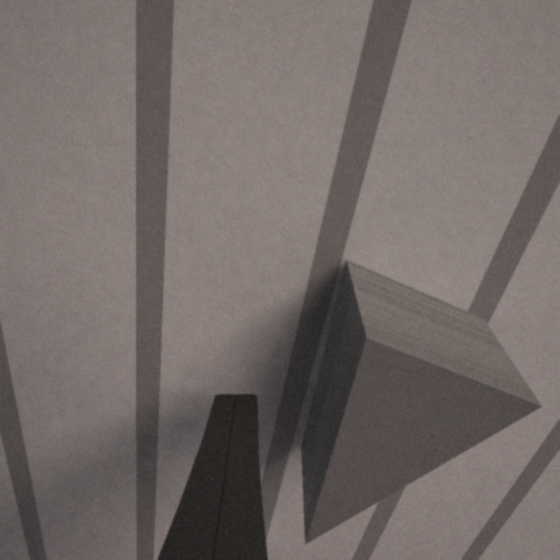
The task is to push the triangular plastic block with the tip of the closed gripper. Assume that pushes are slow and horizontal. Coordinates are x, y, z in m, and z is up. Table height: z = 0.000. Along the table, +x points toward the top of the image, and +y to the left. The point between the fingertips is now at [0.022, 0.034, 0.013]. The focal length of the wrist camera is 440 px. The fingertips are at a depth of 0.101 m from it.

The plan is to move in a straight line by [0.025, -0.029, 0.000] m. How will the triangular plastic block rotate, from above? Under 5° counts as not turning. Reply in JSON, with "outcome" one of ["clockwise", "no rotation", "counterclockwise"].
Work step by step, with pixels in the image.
The push goes from [237, 406] to [378, 317].
In the image, it goes mostly right.
The center of mass is at [382, 391].
The push's line passes above the center of mass.
Pushing right, above the center of mass, turns it clockwise.
Answer: {"outcome": "clockwise"}
